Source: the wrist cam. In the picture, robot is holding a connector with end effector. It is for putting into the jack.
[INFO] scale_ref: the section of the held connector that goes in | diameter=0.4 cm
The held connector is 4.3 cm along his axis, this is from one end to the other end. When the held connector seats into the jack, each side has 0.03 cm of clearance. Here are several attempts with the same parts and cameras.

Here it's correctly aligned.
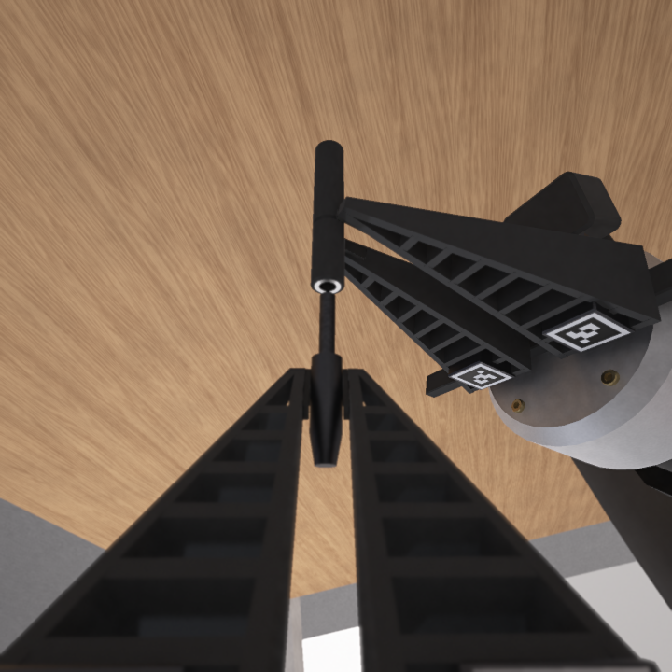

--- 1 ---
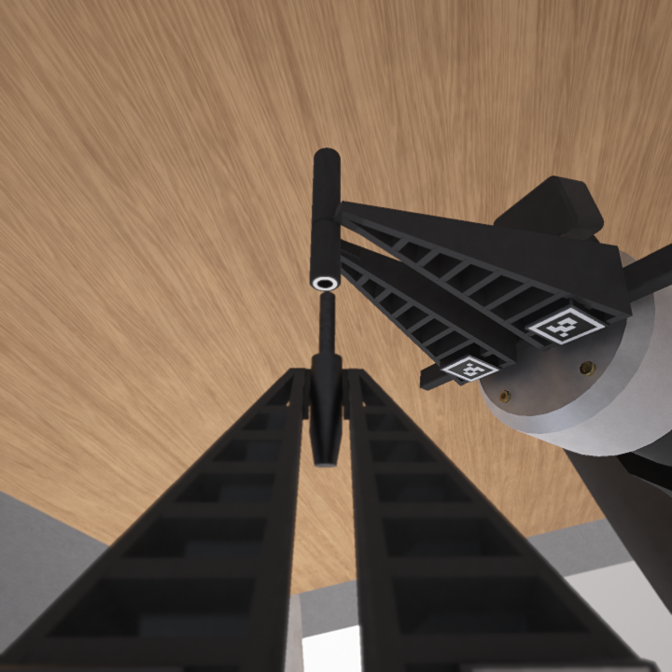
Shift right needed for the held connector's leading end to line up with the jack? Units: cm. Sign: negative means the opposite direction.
-0.1

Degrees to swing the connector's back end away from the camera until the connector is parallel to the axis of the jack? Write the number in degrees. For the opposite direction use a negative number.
0

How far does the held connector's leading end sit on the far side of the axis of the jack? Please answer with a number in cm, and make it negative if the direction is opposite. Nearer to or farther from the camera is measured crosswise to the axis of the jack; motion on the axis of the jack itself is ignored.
-0.8
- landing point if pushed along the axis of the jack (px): (327, 267)

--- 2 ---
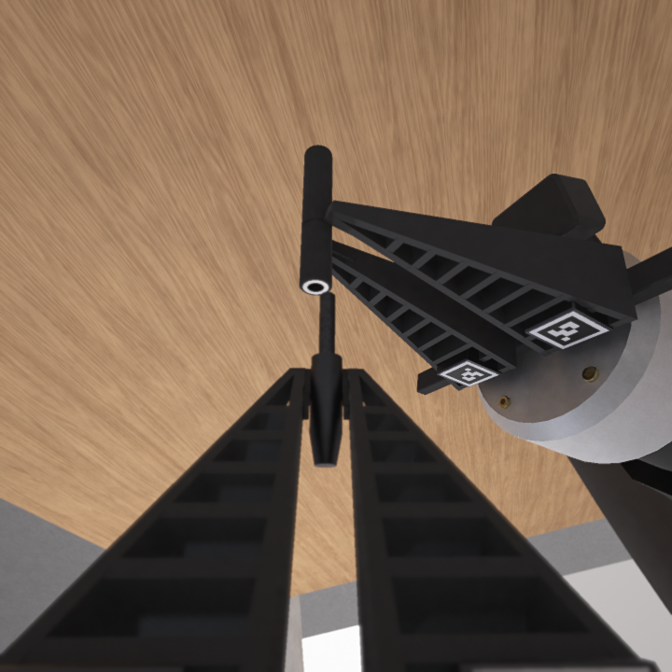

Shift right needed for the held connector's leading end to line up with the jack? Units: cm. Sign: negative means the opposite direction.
-0.3

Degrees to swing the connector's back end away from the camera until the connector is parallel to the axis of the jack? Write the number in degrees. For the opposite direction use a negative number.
0

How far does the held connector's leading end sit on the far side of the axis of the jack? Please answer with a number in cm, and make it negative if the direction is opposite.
-0.4
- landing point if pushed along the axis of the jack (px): (327, 280)

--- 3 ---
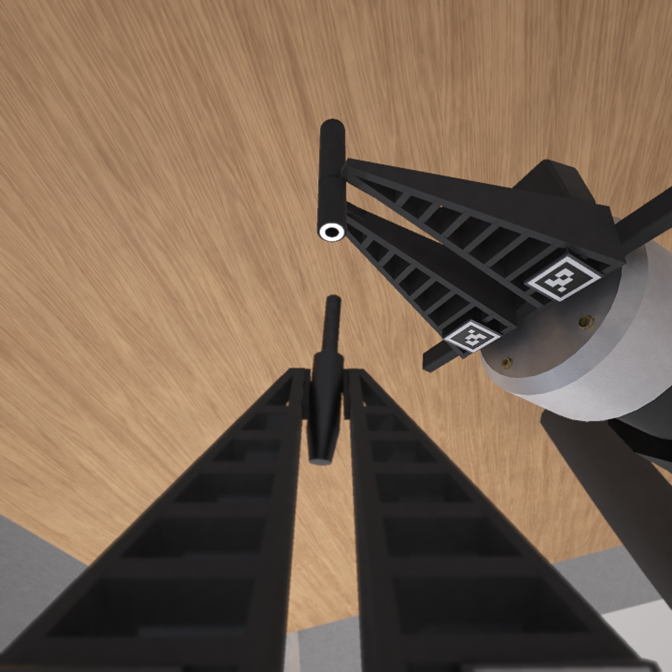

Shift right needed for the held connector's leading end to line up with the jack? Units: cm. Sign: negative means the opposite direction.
-0.1

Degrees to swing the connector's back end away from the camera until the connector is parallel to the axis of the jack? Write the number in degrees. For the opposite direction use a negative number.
0

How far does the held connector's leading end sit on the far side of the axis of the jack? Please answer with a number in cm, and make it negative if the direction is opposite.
-0.2
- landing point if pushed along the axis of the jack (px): (334, 226)

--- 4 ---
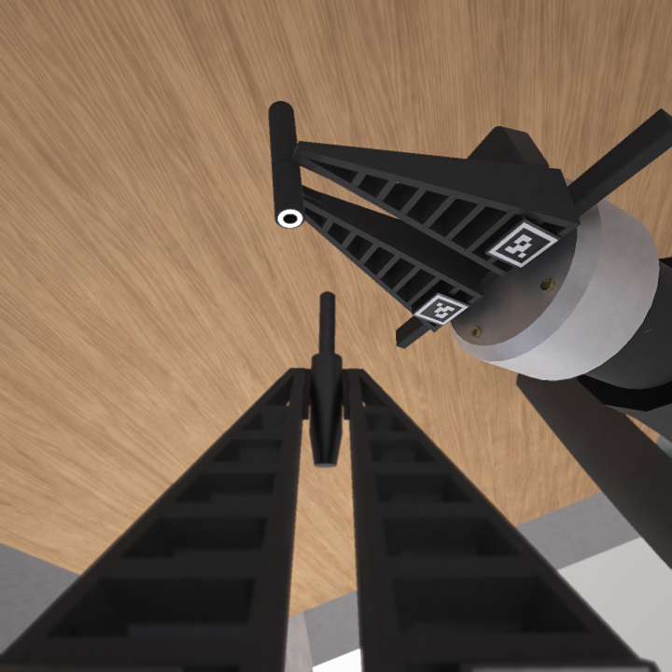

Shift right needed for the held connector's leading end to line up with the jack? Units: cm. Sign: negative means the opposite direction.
-0.8

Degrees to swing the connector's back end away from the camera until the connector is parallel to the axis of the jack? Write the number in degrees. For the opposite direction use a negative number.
-2

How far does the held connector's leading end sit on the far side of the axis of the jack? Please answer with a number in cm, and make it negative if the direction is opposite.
-0.2
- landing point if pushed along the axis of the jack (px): (317, 211)

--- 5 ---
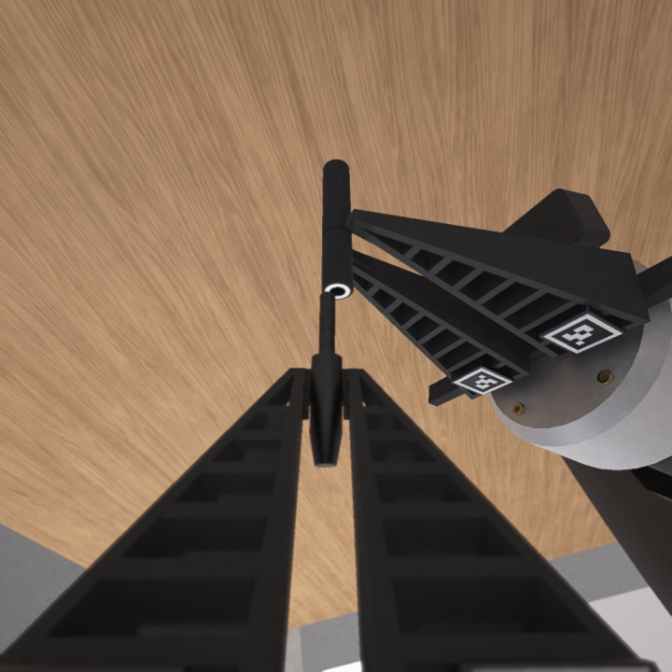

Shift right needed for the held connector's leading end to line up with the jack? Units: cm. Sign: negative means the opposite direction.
0.3

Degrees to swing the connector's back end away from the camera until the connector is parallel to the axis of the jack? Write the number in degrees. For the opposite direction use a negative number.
-3

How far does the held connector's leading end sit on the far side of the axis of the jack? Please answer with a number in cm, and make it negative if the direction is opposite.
-0.7
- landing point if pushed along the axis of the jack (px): (327, 276)

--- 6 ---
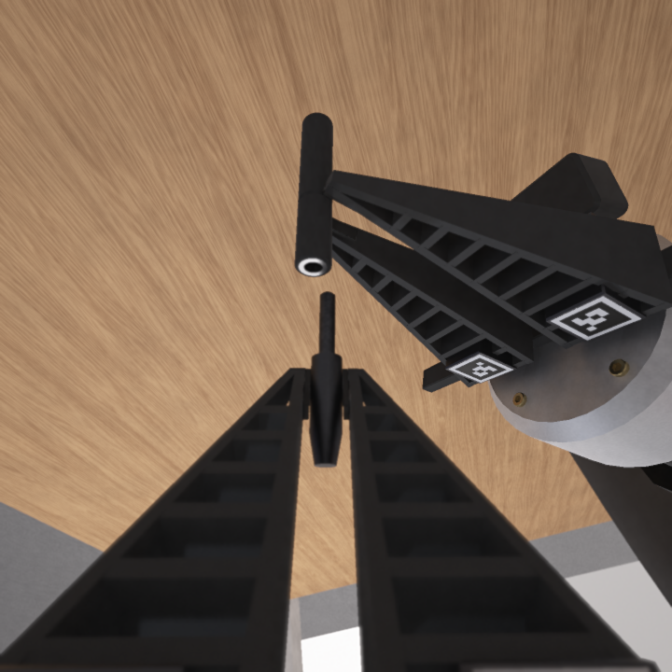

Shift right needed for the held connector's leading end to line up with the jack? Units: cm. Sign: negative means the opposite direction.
-0.4

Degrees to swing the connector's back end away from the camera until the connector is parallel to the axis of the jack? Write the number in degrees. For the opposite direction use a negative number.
0

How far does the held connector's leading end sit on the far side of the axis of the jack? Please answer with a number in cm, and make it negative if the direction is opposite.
0.9
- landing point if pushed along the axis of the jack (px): (327, 289)

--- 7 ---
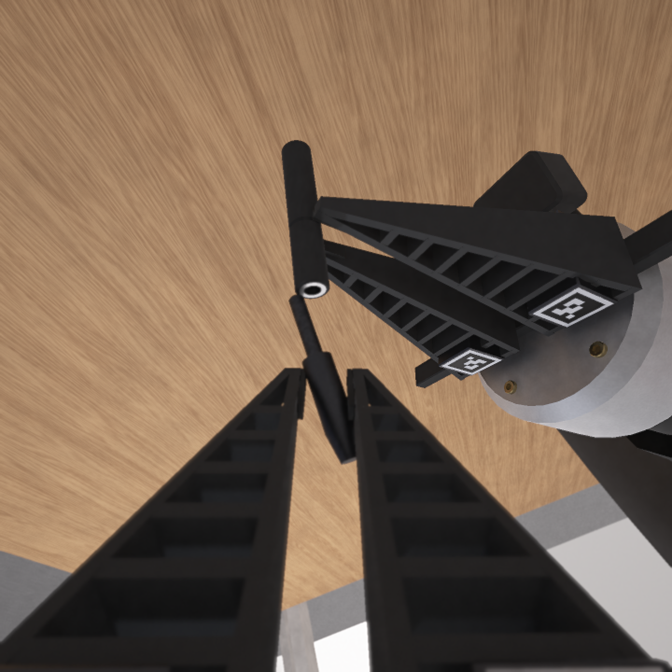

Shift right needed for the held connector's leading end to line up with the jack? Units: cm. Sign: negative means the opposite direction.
0.4

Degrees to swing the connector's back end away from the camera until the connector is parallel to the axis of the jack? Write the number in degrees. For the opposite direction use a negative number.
0

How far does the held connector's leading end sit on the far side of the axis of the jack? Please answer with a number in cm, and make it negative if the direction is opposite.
0.2
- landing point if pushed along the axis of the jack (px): (295, 296)
